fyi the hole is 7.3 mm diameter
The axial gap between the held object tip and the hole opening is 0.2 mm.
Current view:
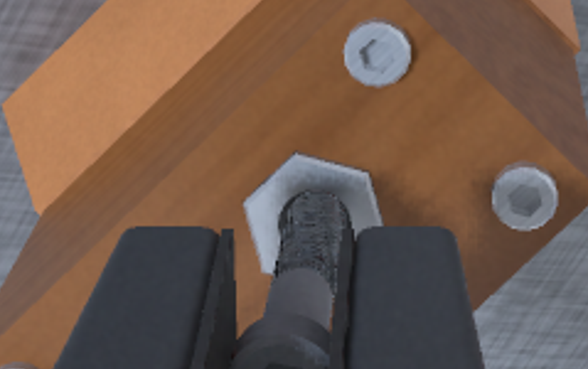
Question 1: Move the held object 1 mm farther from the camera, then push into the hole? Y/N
Yes. It's already straight, so go ahead.
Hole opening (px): (314, 225)
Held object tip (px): (316, 217)
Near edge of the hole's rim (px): (321, 190)
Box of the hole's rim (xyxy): [278, 190, 351, 259]
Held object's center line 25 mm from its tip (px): (292, 337)
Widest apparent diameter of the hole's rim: 73 px
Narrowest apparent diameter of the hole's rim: 69 px
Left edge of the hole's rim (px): (278, 218)
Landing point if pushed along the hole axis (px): (317, 217)
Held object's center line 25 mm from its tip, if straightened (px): (294, 340)
